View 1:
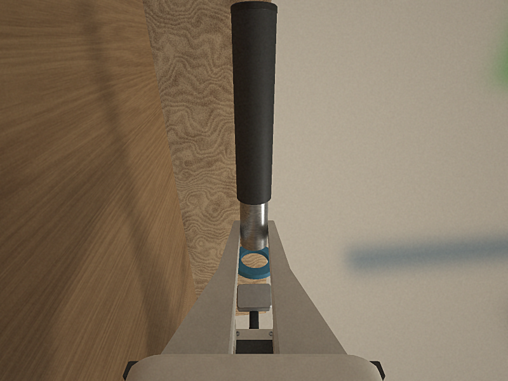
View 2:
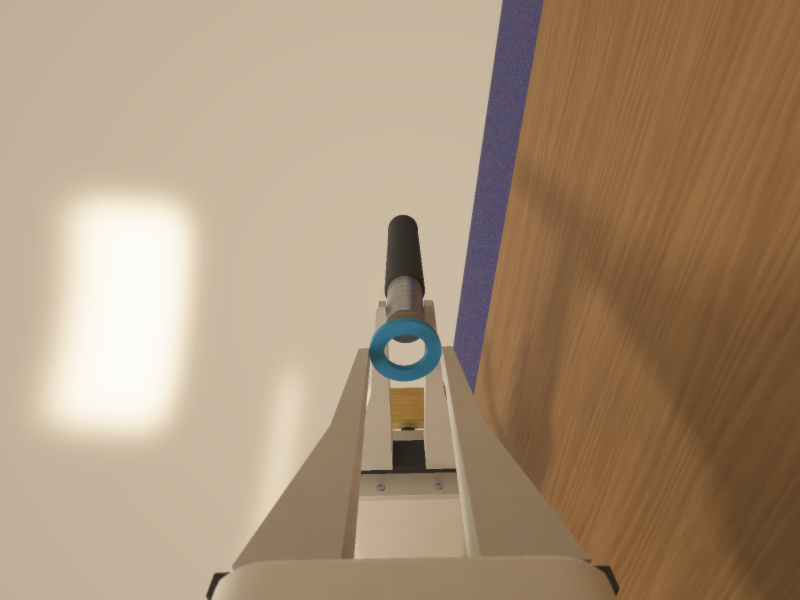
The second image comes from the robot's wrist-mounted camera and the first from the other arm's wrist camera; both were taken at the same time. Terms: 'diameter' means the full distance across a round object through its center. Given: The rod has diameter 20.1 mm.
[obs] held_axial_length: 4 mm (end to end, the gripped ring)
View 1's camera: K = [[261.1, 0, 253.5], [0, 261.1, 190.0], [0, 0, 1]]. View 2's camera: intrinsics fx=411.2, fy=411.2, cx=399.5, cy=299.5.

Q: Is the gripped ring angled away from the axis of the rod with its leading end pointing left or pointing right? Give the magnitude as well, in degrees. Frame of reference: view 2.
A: Left, 3 deg

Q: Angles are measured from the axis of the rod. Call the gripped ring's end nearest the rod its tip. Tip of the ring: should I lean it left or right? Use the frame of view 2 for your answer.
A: Right.

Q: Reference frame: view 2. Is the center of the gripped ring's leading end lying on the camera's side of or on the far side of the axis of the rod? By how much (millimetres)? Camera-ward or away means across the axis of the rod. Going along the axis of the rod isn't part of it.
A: Far side, 5.7 mm

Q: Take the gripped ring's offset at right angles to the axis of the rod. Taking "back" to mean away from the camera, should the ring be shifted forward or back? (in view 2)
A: forward

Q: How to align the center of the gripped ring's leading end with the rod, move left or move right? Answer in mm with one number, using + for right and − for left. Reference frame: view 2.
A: 0.6
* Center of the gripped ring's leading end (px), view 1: (254, 258)
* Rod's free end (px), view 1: (253, 242)
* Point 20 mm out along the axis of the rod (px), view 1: (253, 263)
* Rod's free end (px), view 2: (405, 326)
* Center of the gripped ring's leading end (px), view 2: (405, 348)
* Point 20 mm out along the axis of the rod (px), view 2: (406, 350)
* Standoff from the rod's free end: 10.3 mm
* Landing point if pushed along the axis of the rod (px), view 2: (404, 336)
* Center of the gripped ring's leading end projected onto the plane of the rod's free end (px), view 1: (254, 246)
